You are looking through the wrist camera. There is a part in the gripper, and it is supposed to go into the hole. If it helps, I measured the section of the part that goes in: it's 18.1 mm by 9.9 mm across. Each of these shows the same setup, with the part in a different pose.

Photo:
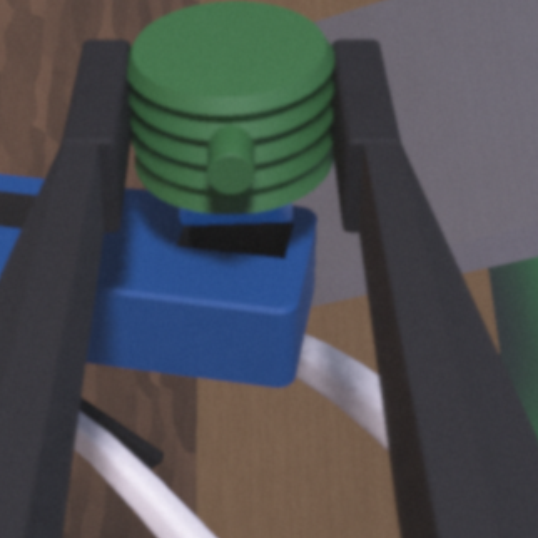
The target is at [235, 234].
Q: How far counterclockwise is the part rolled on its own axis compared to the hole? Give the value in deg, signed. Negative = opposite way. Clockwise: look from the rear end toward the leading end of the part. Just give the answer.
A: 11

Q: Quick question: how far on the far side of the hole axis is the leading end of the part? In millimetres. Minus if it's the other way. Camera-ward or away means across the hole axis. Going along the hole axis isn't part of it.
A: -1.7

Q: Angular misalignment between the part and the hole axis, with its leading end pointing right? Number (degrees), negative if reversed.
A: 2

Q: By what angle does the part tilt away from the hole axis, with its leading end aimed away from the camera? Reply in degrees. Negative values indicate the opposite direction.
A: 2

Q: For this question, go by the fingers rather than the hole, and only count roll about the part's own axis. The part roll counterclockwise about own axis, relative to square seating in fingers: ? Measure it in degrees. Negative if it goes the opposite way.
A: 0

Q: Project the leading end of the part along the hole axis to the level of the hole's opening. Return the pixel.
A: [236, 240]

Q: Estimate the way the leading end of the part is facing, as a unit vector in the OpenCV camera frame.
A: [0.04, 0.84, 0.53]

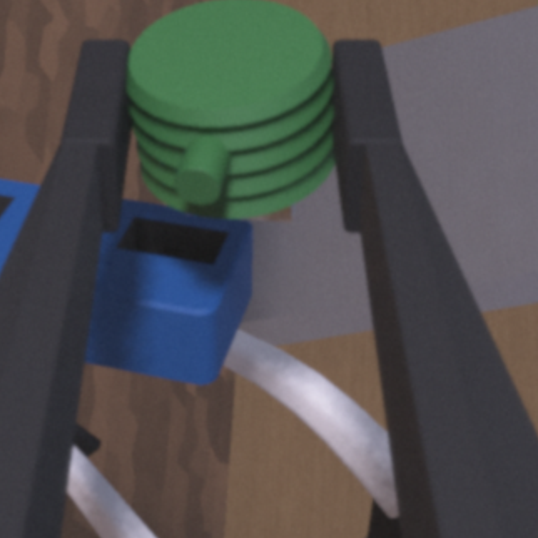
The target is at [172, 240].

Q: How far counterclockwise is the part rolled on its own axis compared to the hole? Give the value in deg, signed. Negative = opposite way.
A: 3

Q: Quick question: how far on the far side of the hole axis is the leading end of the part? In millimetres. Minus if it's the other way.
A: -12.1

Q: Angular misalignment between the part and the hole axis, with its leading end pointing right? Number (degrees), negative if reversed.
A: 6

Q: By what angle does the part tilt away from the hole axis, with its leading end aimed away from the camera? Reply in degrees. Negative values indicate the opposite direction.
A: 7

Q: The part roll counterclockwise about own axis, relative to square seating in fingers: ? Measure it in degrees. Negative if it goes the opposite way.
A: -13

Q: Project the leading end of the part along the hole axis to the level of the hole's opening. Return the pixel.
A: [244, 280]

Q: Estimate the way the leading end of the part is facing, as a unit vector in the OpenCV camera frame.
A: [0.10, 0.79, 0.60]
